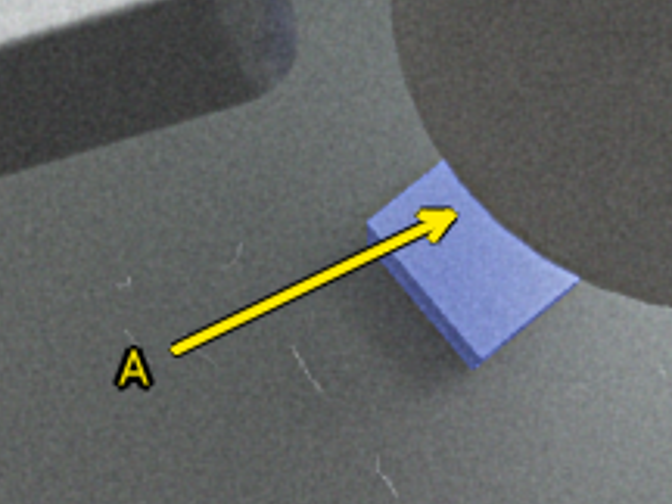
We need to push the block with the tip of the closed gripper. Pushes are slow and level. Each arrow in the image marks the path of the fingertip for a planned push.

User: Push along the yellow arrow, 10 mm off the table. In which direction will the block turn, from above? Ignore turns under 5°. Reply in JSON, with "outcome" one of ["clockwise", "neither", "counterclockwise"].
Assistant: {"outcome": "clockwise"}

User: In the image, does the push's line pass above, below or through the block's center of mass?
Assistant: Above it

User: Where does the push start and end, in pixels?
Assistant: From [175, 349] to [449, 215]
